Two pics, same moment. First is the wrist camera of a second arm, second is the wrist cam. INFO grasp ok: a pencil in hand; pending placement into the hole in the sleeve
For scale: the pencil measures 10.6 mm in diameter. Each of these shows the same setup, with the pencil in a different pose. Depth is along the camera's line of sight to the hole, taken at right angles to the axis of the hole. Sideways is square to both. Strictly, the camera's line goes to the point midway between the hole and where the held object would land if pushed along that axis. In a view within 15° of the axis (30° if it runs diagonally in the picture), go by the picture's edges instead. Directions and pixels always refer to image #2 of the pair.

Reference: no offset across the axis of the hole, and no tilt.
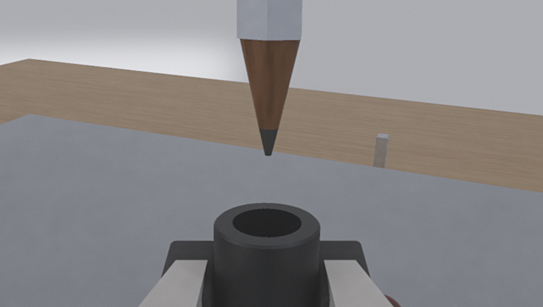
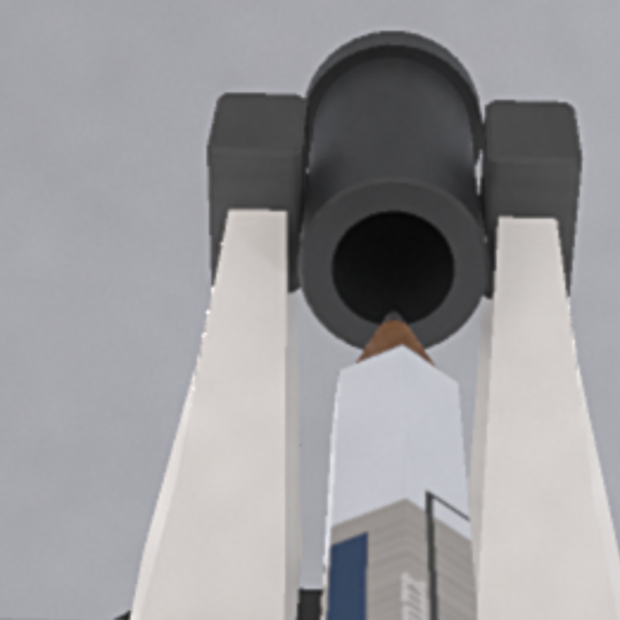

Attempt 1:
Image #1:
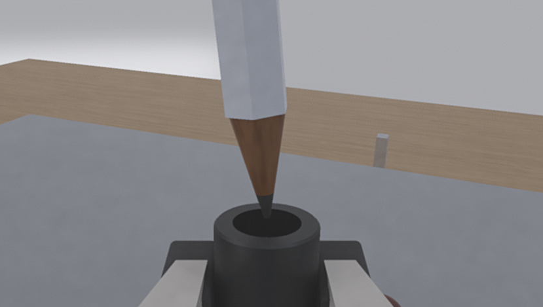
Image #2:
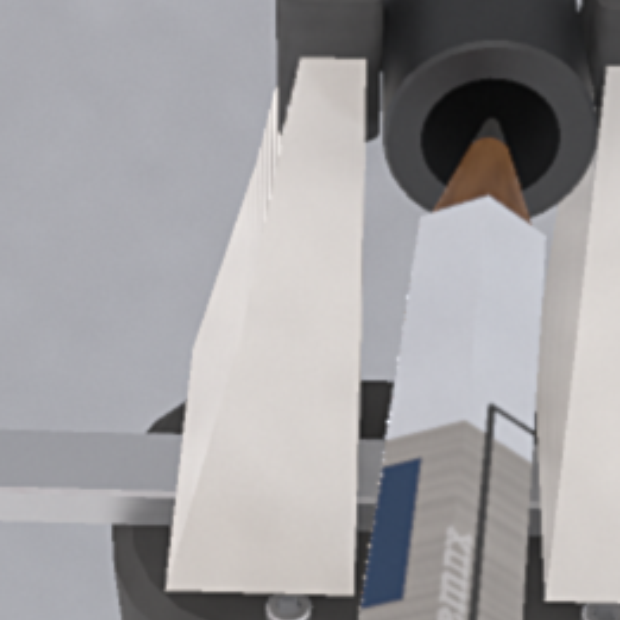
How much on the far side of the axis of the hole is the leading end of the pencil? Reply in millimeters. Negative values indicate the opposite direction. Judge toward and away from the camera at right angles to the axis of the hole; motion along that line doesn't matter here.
-2

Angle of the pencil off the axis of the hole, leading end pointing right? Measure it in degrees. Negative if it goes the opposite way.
6
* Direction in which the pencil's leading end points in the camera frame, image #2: [0.11, -0.65, 0.75]

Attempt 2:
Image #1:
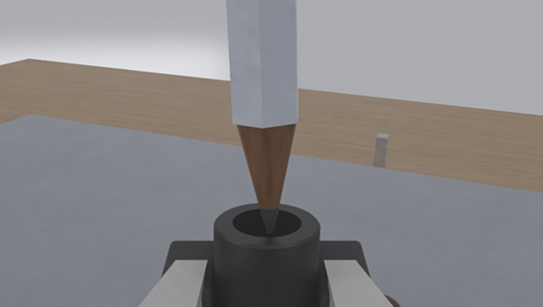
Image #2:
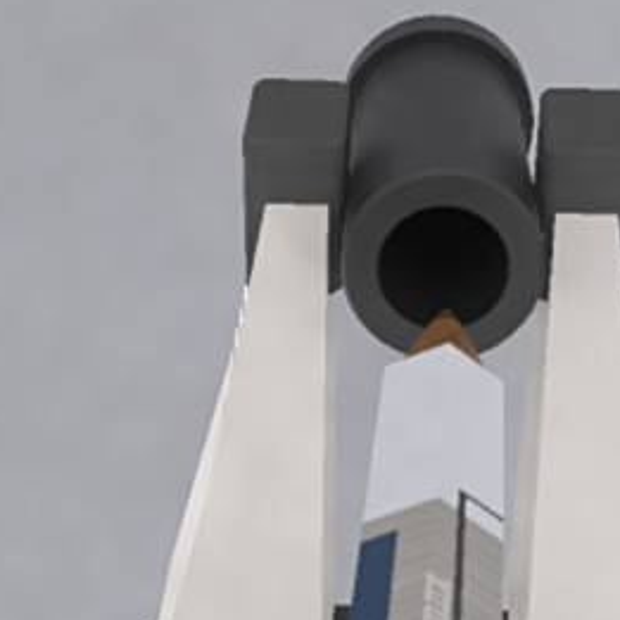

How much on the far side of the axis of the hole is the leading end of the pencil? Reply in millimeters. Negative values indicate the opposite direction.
4

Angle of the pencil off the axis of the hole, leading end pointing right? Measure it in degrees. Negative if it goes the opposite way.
3
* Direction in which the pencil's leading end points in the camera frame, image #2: [0.07, -0.44, 0.89]

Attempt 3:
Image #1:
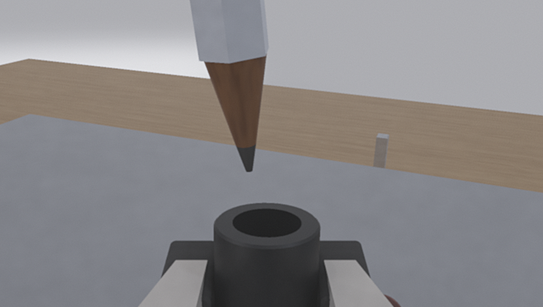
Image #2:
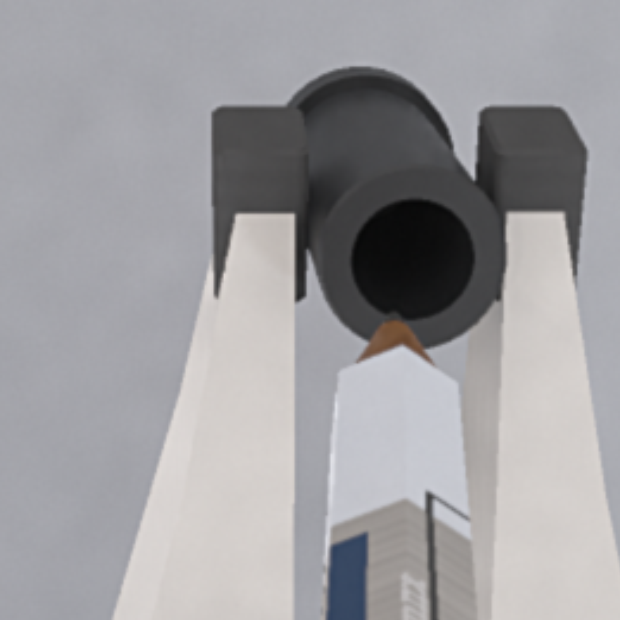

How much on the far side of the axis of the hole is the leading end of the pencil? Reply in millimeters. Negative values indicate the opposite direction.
1

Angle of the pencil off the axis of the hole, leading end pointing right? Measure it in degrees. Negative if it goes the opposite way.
9
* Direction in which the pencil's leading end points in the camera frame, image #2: [0.01, -0.44, 0.90]
